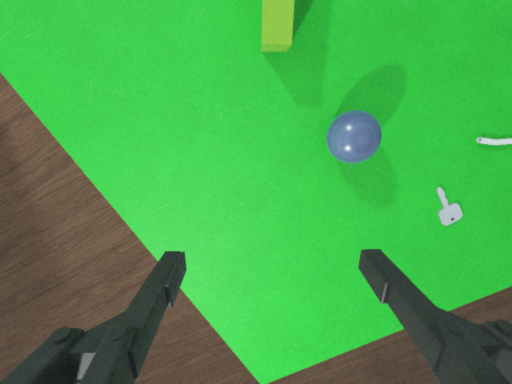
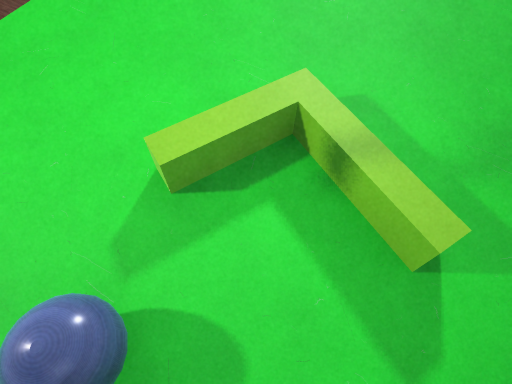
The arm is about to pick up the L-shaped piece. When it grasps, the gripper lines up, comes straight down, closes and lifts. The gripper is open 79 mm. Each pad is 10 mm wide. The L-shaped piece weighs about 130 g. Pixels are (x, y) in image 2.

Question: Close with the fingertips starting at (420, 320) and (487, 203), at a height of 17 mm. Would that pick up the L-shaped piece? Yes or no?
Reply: No
